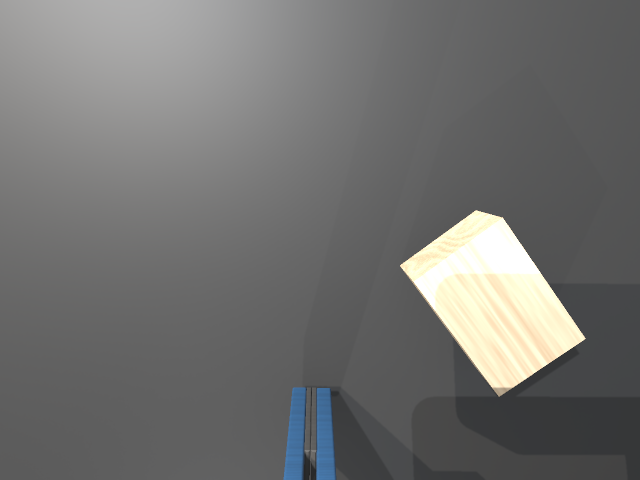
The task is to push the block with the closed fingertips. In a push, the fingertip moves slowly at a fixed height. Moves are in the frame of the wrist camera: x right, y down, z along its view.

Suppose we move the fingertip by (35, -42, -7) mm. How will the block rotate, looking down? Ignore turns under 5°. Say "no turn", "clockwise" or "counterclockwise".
clockwise

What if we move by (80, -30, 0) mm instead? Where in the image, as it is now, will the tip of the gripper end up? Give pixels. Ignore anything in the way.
(582, 312)
